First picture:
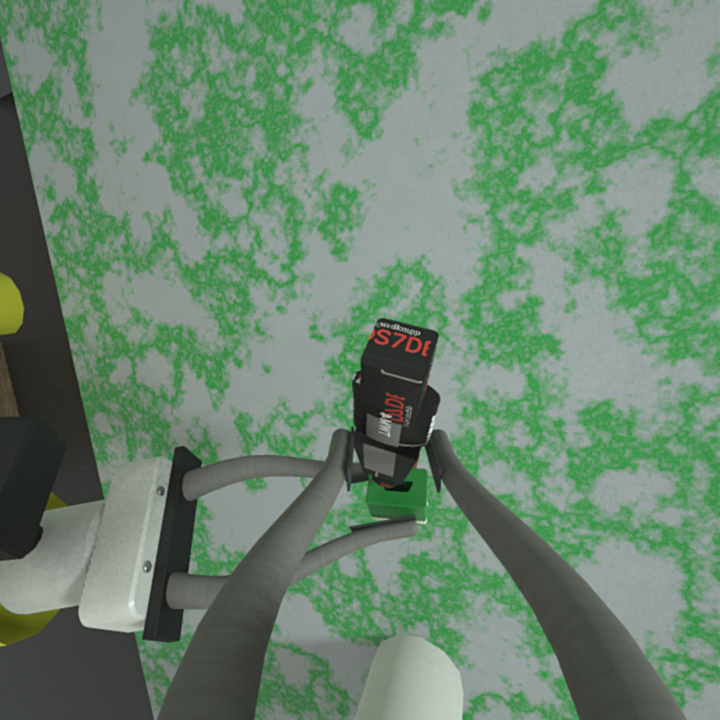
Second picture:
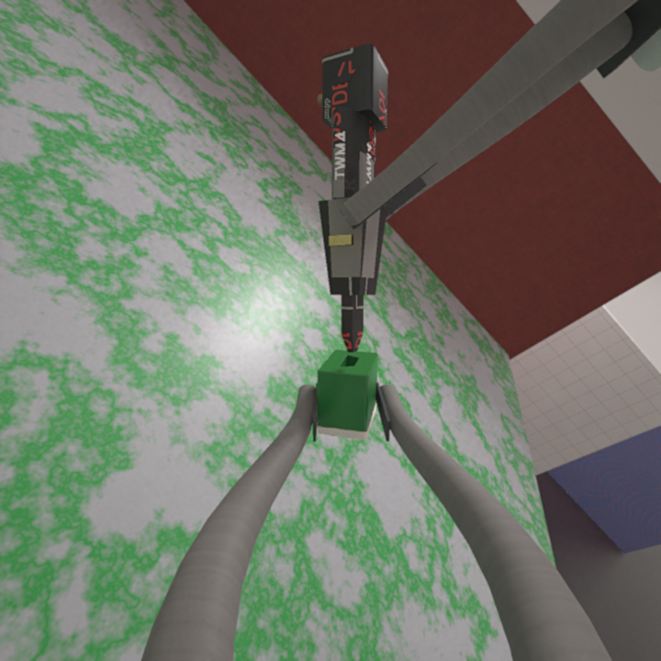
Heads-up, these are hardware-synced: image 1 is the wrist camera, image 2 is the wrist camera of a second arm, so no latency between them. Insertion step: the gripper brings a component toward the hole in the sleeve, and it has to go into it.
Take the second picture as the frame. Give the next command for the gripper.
Swing the component's back end 8° toward the viewer, pivoting on its tip. Turn it 12° anticlockwise, as seen from its back end. Move the component 1.1 mm to the left and 5.6 mm away from the viewer. Then guide it straight in.
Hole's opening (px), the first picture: [396, 485]
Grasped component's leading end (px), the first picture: [383, 485]
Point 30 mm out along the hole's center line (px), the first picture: [392, 458]
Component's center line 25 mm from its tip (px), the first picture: [386, 460]
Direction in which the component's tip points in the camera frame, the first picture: [0.00, 0.62, 0.79]
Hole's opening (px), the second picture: [349, 360]
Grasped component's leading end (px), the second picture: [353, 351]
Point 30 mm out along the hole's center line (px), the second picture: [351, 279]
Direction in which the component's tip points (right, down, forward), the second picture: [0.00, 0.99, 0.10]
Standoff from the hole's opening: 5.4 mm
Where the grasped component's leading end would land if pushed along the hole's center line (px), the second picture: [352, 366]
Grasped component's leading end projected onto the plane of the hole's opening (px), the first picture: [384, 489]
